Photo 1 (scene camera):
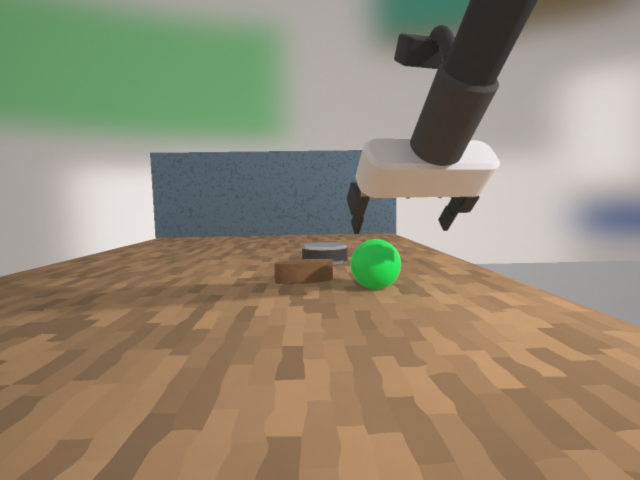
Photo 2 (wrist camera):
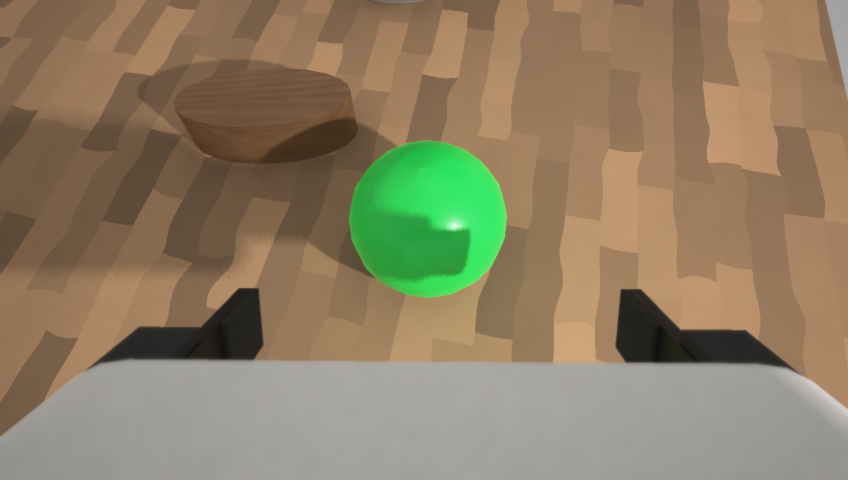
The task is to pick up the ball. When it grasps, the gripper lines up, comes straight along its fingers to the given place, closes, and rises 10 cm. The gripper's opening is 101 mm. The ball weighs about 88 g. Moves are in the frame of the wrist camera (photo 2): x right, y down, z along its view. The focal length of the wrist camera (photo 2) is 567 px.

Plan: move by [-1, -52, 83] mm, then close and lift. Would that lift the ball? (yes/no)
yes

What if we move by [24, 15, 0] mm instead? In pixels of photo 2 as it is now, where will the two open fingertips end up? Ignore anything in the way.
[344, 370] and [702, 373]

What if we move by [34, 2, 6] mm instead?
[382, 319] and [727, 321]

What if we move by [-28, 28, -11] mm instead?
[143, 424] and [522, 428]
